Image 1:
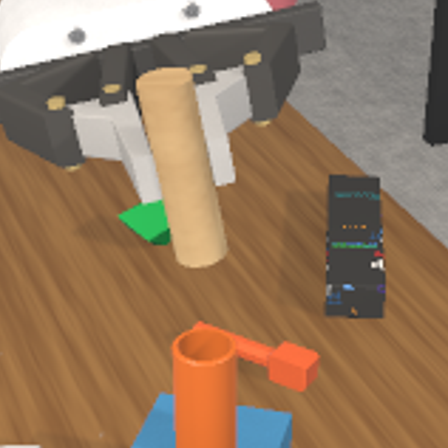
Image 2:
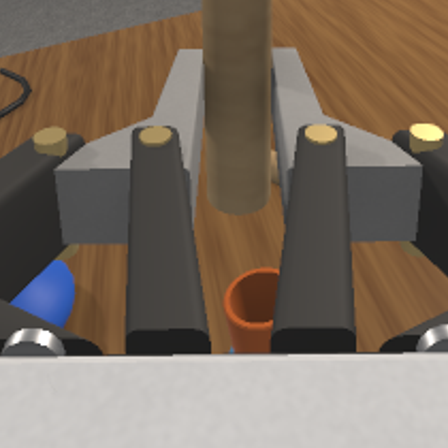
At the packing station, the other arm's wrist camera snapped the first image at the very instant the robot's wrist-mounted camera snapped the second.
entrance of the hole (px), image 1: [204, 345]
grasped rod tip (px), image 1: [202, 252]
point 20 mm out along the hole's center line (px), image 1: [203, 283]
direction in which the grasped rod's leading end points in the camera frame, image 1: [0.13, 0.81, 0.57]
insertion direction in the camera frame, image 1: [-0.03, 0.84, 0.54]
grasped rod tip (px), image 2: [238, 193]
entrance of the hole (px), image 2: [260, 296]
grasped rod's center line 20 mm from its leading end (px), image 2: [237, 110]
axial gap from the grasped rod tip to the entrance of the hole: 29 mm
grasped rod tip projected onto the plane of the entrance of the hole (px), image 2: [261, 299]
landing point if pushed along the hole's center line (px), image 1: [203, 343]

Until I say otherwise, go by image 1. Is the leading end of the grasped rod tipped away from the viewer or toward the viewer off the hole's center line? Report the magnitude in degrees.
1° away

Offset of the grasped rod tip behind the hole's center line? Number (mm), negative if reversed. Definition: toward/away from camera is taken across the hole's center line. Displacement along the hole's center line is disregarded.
1

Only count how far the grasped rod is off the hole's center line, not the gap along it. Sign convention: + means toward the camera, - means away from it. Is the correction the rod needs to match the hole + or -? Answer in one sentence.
The correction is +.

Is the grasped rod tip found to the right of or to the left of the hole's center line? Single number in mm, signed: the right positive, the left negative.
0

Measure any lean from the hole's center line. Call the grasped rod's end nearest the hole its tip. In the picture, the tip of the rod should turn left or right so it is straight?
left

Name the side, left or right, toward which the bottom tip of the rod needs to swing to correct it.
left

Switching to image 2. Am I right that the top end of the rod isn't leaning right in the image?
No

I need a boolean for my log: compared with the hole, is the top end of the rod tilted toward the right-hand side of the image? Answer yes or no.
yes

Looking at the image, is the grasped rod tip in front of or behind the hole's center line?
in front

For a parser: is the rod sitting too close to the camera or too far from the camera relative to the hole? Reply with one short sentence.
It is too close to the camera.
